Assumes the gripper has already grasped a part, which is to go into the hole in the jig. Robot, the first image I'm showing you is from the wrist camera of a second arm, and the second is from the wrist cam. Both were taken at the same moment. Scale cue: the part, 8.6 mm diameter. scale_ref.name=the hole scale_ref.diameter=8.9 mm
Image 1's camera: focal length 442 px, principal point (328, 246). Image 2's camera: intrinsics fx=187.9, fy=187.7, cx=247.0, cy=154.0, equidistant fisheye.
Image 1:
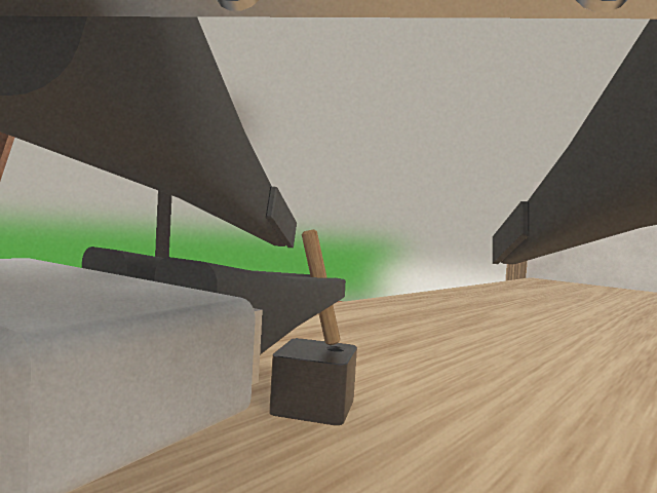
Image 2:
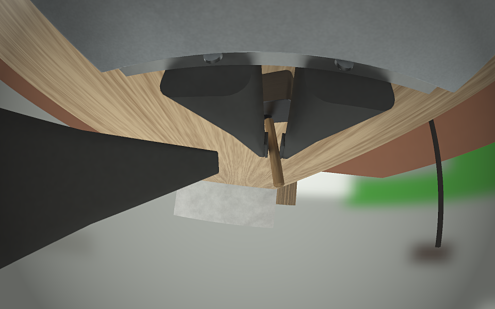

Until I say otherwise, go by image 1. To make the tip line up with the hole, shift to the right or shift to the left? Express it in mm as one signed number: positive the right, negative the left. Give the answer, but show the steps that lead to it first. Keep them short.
Tip at (333, 343), hole at (335, 348)
Gap along the axis ≈ 2.8 mm
Pushed straight in, it lands at (332, 348)
Its miss has a component of 2.8 px to the left
Scale that way ≈ 1.84 px/mm
Offset = 2.8 / 1.84 = 1.5 mm
Answer: 1.5
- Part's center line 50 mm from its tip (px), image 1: (313, 254)
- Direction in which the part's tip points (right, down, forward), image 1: [0.21, 0.97, 0.08]
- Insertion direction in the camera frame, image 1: [-0.06, 1.00, 0.04]
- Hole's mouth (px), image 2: (267, 117)
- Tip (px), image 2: (268, 119)
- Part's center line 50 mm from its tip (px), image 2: (277, 170)
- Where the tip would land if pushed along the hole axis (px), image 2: (268, 117)

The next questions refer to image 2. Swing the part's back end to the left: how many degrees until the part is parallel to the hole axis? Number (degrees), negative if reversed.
11

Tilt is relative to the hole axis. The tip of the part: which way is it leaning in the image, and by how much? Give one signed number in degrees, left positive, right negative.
11°
